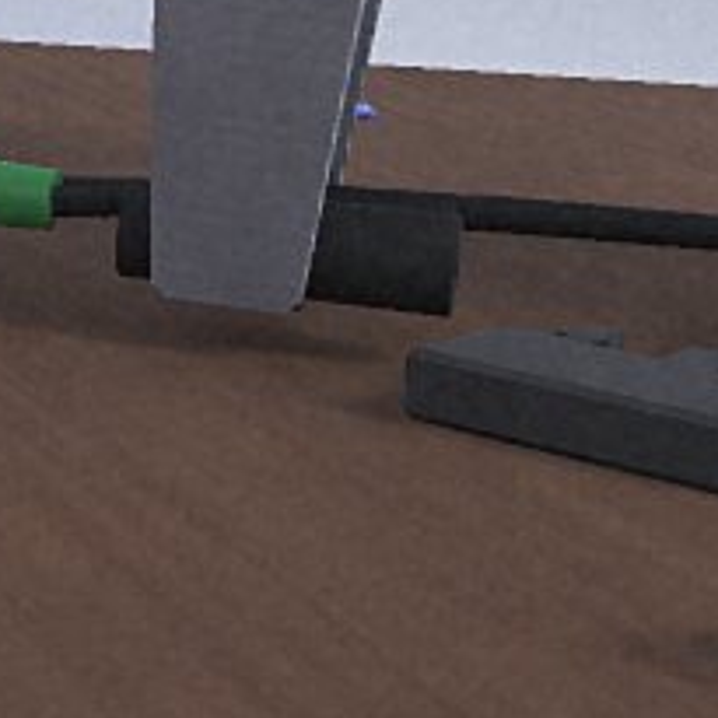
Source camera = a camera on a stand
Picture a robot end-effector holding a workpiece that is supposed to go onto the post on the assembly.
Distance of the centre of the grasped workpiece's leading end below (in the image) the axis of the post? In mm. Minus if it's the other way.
2
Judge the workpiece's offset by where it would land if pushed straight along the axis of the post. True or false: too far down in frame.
True
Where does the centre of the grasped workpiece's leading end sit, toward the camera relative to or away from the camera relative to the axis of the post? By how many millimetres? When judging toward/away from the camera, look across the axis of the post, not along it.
Can't tell exactly from this view: somewhere between 7 mm toward and 4 mm away. A closer look or another angle would help.
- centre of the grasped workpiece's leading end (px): (125, 225)
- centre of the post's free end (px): (109, 208)
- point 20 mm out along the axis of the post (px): (271, 229)
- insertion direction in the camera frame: [-0.99, -0.13, 0.11]
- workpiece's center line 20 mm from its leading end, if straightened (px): (288, 247)
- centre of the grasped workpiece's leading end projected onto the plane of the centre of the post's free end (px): (106, 223)
